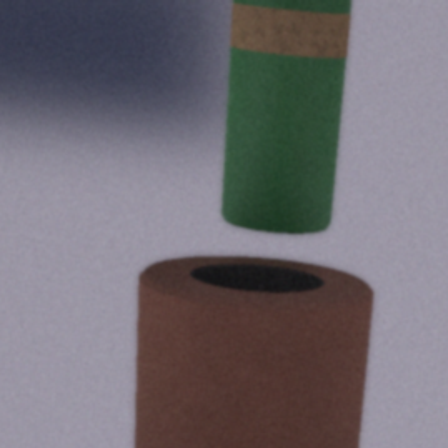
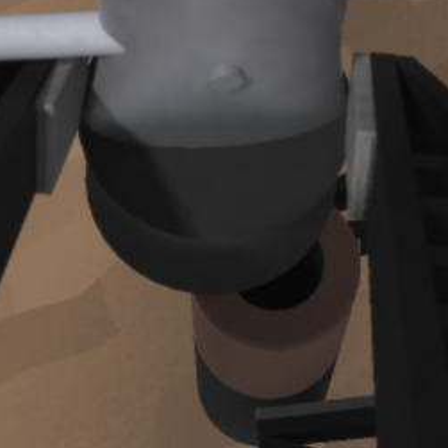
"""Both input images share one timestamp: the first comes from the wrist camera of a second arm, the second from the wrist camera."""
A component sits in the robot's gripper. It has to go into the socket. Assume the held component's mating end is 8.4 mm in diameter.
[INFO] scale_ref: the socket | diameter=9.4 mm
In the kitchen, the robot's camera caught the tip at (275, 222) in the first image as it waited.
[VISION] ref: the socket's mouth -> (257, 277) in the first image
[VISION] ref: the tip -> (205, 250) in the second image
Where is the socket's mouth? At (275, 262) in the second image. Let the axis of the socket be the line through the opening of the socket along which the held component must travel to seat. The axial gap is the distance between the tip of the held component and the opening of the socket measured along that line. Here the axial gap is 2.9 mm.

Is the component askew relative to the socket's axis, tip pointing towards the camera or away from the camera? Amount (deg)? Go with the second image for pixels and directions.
0.9 deg towards
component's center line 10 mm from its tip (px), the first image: (286, 84)
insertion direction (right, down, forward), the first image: [-0.08, 0.92, 0.37]
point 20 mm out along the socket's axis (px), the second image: (284, 185)
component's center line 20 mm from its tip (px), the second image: (212, 166)
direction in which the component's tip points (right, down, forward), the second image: [-0.09, 0.52, 0.85]
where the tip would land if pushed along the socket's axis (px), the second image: (206, 260)
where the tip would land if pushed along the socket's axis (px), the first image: (273, 260)
